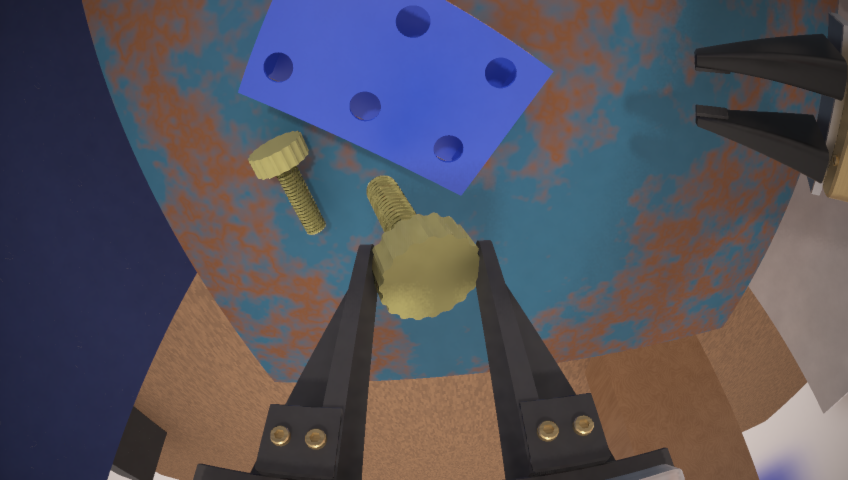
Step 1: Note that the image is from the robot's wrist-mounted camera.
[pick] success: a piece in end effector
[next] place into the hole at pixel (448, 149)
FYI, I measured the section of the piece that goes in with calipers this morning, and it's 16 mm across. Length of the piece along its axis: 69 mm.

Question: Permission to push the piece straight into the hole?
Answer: Not yet. Swing the piece's rear end 19° left, pivoting on its tip. Shift the piece 34.3 mm right and 9.4 mm towards the camera. Then slide it straight in.
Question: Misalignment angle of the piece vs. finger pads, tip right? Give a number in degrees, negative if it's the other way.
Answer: -19
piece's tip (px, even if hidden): (381, 189)
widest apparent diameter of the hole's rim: 30 px
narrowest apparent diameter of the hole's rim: 27 px
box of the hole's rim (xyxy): [433, 135, 463, 162]
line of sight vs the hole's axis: 25°
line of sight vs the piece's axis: 31°
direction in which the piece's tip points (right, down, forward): [-0.34, -0.58, 0.74]
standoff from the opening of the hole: 26.3 mm
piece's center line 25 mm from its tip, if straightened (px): (377, 218)
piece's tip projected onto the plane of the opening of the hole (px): (385, 164)
